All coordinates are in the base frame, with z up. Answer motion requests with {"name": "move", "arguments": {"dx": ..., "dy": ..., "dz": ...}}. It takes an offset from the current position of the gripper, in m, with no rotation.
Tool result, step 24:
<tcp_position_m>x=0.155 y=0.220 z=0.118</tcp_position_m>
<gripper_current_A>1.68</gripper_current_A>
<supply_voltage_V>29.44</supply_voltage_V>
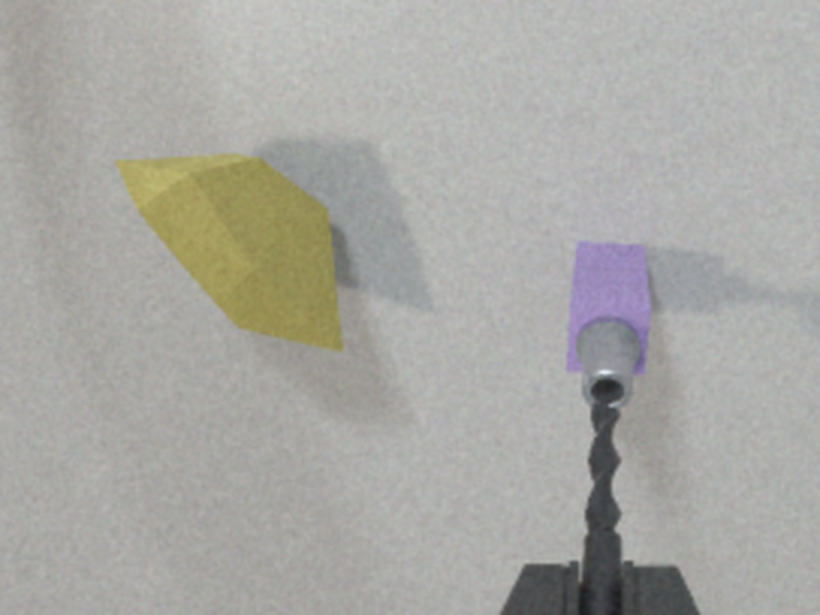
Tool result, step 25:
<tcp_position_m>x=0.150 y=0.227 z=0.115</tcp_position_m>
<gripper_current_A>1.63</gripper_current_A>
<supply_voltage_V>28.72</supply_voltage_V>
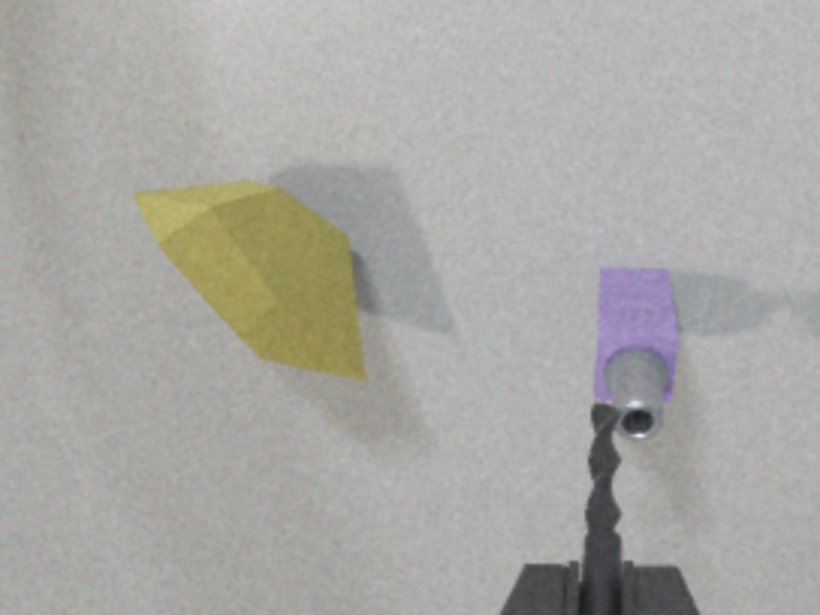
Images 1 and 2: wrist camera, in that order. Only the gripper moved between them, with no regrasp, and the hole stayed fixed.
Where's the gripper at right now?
x=0.150 y=0.227 z=0.115
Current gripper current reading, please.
1.63 A
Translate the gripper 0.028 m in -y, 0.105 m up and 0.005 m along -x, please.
{"name": "move", "arguments": {"dx": -0.005, "dy": -0.028, "dz": 0.105}}
